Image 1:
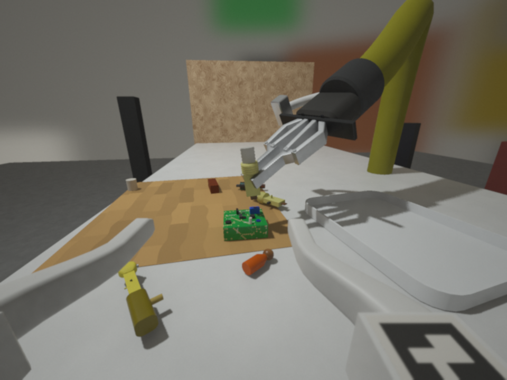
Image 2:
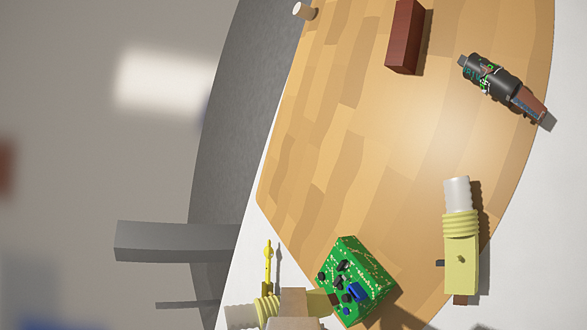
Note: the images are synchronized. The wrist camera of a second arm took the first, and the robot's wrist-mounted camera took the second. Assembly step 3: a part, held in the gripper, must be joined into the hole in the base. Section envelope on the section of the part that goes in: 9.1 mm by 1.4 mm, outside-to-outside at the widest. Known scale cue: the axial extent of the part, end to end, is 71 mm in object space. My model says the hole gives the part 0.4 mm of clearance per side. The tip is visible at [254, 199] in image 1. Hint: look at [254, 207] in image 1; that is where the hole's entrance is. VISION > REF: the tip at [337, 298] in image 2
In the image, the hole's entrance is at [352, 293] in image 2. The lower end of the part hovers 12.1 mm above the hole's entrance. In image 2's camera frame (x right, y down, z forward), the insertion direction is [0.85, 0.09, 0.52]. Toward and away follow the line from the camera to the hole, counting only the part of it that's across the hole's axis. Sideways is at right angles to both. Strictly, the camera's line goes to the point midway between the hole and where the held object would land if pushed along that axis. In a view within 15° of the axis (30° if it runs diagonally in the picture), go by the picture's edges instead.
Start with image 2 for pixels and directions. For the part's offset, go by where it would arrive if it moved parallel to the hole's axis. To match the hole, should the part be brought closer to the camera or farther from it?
Closer
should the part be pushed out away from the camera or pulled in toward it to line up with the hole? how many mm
pulled in toward the camera, 1.9 mm
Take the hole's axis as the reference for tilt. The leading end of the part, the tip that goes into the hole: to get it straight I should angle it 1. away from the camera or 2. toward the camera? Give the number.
1
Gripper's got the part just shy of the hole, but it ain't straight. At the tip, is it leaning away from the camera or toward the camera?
Toward
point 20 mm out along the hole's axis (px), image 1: [254, 193]
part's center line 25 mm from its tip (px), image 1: [251, 182]
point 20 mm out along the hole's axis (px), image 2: [329, 300]
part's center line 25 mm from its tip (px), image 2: [301, 307]
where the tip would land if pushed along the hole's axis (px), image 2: [350, 294]
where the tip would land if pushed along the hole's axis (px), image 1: [254, 207]
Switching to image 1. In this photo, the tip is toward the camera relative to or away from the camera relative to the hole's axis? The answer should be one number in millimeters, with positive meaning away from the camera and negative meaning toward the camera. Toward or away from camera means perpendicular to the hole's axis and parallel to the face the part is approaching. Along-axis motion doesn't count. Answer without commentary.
-1.8
